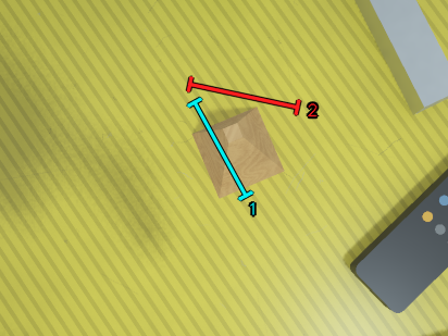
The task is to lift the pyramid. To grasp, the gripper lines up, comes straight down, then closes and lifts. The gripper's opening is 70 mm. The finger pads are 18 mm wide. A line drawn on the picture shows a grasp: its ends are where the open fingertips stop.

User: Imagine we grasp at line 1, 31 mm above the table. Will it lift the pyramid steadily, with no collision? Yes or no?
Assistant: Yes
